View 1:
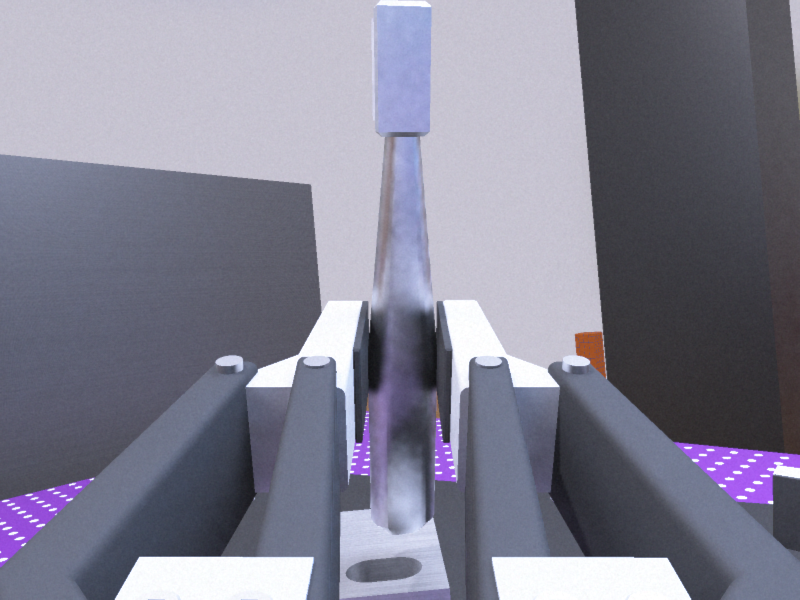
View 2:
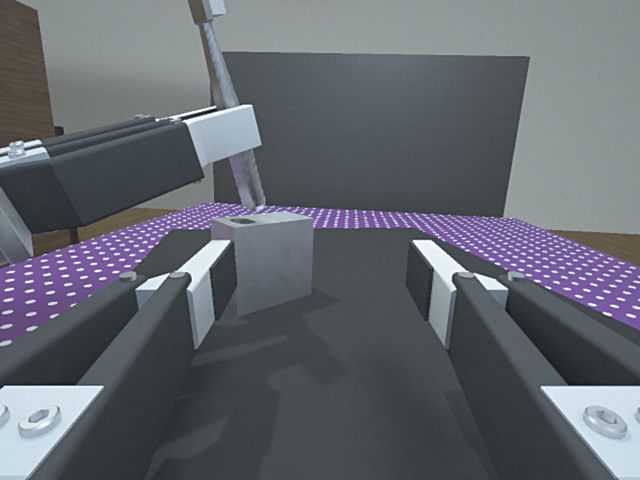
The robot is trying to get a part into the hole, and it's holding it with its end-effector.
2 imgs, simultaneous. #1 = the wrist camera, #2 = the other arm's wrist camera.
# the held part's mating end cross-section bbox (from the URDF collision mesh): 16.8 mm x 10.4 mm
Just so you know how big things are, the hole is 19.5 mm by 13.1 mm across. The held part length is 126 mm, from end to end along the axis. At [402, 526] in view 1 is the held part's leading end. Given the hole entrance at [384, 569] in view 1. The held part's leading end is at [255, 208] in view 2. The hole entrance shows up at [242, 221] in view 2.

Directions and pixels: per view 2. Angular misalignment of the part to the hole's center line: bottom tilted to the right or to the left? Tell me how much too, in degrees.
Right, 13.9°
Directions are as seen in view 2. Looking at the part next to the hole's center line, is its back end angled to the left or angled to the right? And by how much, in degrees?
Left, 13.9°
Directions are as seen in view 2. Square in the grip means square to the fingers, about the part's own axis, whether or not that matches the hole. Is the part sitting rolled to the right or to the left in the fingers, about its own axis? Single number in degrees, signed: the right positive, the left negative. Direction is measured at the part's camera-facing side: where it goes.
12.1
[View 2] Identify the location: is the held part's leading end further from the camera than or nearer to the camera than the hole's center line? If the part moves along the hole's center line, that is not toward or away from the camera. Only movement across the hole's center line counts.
Nearer
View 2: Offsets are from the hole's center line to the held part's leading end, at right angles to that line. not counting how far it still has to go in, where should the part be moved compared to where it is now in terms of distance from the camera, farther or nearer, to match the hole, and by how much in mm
farther, 1.8 mm
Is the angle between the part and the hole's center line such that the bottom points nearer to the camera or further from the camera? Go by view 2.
Further
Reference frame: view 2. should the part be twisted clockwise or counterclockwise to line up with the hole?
clockwise
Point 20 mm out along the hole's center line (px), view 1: [377, 490]
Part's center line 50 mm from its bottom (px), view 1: [402, 351]
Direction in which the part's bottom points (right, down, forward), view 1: [0.00, 0.95, 0.31]
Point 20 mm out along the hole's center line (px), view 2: [241, 189]
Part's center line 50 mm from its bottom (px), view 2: [233, 127]
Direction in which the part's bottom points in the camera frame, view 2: [0.16, 0.86, 0.49]
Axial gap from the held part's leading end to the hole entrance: 8.2 mm
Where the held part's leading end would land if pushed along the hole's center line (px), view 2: [255, 221]
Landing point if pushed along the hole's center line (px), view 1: [405, 557]
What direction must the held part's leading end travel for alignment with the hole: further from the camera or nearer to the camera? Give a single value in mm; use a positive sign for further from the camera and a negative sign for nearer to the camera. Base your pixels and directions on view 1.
-6.0
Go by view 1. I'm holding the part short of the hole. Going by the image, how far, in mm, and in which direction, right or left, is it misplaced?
5.7 mm, right
